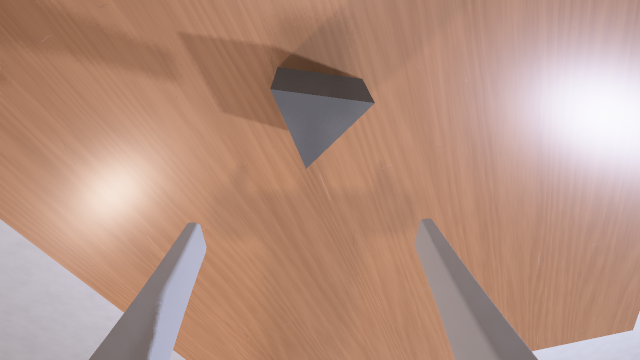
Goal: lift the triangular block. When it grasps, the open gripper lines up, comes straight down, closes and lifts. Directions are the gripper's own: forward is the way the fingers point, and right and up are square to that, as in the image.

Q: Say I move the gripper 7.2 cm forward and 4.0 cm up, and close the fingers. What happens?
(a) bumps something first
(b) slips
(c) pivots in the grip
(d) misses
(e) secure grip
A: e

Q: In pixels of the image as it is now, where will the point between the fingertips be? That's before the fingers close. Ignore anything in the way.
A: (308, 87)
